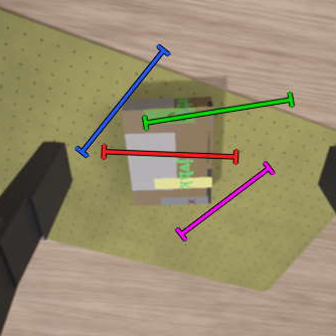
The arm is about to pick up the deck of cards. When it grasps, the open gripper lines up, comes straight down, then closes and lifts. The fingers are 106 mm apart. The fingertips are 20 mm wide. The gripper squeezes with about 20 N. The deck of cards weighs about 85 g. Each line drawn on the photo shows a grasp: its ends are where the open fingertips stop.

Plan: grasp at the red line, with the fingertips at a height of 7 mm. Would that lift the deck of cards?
Yes
